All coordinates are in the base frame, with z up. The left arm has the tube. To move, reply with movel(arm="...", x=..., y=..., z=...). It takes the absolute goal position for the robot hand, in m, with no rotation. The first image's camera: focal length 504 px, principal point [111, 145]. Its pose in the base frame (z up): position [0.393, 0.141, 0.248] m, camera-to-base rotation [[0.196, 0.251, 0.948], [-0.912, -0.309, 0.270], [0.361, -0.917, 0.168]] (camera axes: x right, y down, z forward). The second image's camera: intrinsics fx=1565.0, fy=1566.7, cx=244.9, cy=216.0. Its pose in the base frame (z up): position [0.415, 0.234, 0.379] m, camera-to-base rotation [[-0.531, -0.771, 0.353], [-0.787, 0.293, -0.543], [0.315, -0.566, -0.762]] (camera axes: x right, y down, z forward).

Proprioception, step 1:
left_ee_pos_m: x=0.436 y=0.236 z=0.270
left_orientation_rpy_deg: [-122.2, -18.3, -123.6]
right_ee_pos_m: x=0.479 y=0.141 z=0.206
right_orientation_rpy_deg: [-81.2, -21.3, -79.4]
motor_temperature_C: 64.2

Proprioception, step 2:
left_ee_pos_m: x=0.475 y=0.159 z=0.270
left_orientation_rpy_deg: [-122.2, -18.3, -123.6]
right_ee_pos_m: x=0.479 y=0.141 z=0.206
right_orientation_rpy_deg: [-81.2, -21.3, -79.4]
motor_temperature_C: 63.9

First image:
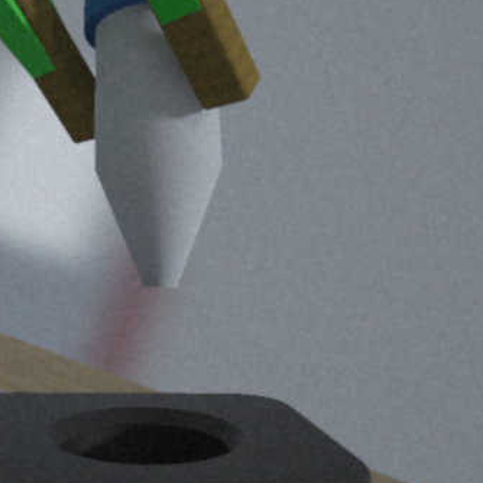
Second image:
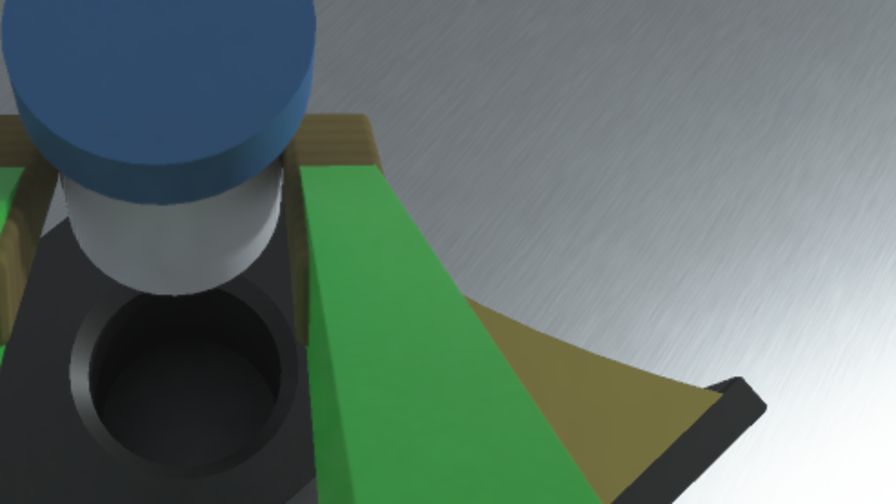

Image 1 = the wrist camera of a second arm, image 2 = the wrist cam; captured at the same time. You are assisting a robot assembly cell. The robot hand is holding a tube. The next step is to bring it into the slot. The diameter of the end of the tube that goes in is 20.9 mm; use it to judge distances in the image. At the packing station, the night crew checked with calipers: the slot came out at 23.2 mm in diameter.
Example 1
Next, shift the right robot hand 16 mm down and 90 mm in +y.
movel(arm="right", x=0.479, y=0.231, z=0.190)

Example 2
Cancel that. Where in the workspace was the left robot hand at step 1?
x=0.436 y=0.236 z=0.270

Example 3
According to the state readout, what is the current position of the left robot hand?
x=0.475 y=0.159 z=0.270
